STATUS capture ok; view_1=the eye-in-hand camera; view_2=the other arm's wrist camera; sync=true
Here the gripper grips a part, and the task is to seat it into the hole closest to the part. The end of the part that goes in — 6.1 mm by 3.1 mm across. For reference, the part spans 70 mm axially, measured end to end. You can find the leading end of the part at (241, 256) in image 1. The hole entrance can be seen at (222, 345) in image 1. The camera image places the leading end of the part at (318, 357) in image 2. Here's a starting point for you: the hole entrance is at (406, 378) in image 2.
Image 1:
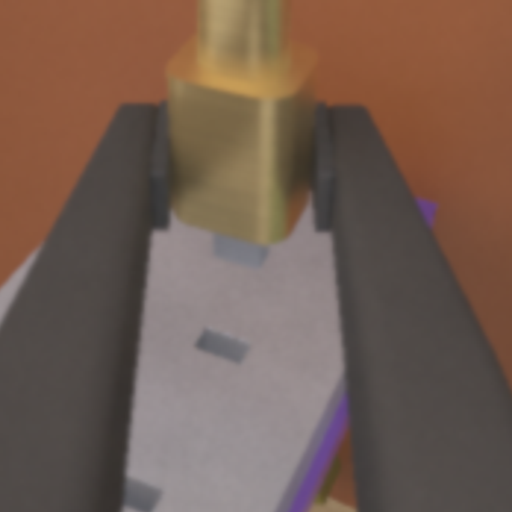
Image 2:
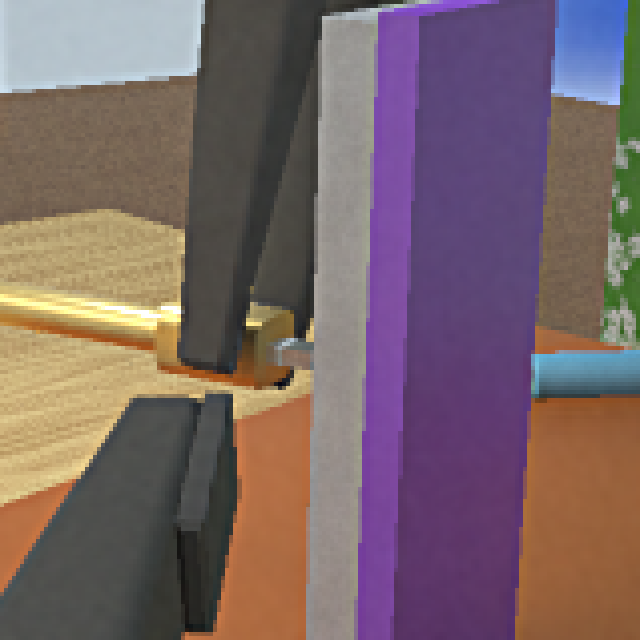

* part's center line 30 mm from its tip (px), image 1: (243, 38)
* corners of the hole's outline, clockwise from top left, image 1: (205, 327), (252, 343), (240, 363), (193, 346)
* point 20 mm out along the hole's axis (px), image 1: (227, 235)
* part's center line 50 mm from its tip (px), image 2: (66, 313)
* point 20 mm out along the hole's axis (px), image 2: (299, 358)
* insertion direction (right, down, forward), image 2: [0.91, 0.17, -0.37]
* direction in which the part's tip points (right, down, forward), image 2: [0.93, 0.16, -0.33]
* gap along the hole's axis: 17.4 mm
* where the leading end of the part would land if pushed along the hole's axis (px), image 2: (411, 375)
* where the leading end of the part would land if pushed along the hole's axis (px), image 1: (236, 350)

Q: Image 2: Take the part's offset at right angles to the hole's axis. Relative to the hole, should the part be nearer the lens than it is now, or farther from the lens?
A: Nearer

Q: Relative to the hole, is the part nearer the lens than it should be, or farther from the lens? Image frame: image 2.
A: Farther

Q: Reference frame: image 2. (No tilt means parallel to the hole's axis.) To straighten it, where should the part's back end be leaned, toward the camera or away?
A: It should be leaned away from the camera.

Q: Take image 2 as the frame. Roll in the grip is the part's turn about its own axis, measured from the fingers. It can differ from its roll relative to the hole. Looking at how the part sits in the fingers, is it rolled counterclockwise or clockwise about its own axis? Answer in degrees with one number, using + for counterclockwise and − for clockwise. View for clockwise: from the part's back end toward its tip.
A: -22

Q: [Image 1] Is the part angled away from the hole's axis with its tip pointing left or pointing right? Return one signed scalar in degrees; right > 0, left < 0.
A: +2
